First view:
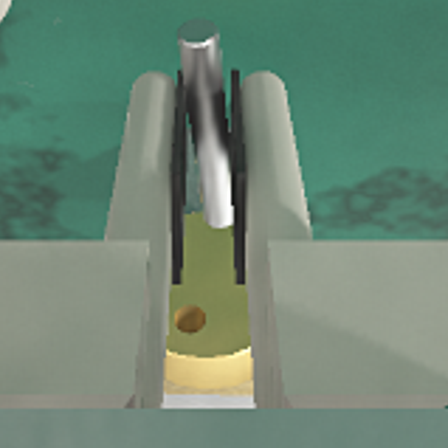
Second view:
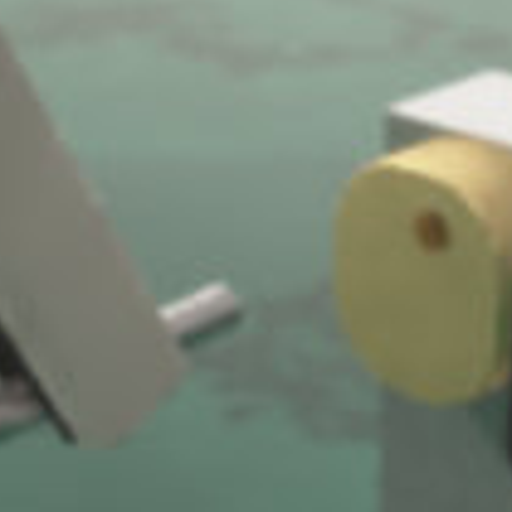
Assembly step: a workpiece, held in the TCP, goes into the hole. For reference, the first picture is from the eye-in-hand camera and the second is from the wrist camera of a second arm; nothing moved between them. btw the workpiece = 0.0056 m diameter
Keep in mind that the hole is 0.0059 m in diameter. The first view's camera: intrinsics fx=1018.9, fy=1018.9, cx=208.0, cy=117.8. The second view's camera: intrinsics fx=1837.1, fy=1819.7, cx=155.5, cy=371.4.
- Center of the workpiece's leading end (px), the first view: (219, 215)
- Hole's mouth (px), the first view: (190, 319)
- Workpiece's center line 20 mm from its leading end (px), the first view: (210, 134)
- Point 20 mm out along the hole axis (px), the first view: (183, 258)
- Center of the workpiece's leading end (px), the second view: (227, 306)
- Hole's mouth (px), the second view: (431, 232)
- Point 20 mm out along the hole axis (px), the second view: (321, 278)
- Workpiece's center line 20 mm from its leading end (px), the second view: (103, 365)
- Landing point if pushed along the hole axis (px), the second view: (392, 238)
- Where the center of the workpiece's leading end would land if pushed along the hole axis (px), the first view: (225, 307)
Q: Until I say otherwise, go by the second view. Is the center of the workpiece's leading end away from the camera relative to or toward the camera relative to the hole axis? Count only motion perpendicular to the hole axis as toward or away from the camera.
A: Away
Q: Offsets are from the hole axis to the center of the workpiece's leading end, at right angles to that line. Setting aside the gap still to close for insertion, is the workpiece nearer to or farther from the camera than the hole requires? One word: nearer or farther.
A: farther
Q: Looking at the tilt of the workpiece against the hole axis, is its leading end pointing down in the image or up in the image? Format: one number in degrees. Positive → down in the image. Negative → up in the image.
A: -2
